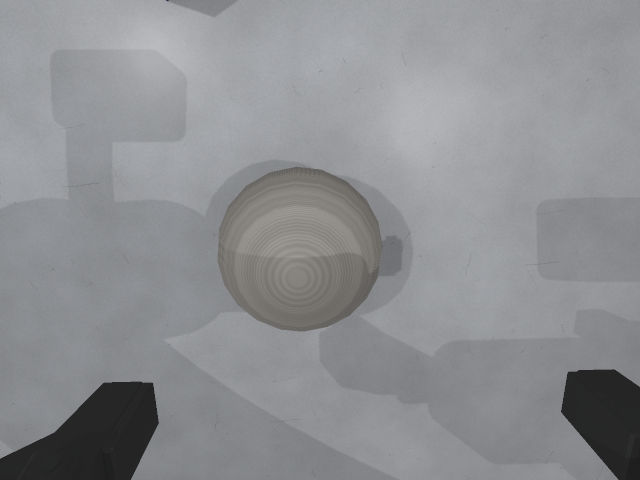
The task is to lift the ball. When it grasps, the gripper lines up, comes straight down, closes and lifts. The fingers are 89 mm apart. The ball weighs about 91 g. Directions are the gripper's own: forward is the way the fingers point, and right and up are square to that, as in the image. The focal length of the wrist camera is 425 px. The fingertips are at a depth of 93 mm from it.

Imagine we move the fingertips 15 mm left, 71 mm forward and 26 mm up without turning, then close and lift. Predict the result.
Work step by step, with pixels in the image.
Open fingertips: [173, 215] and [419, 210]
Their height above the table: 48 mm
Way in: clear.
The fingers overlap it by 15 mm from their tips.
They meet a corner or a slope.
That's too steep for friction to hold.
Answer: It slips out of the fingers as they lift.
